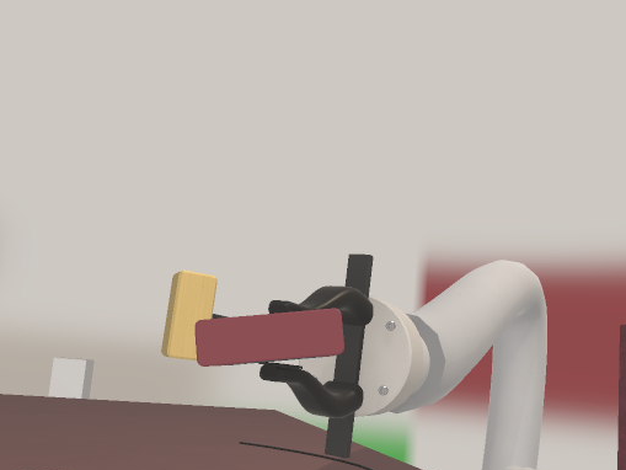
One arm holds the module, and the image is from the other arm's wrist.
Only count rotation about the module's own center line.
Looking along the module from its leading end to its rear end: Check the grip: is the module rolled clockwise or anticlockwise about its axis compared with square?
Anticlockwise

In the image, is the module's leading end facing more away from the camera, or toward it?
Toward

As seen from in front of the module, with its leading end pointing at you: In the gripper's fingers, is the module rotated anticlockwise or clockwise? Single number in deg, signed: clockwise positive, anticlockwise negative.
-12
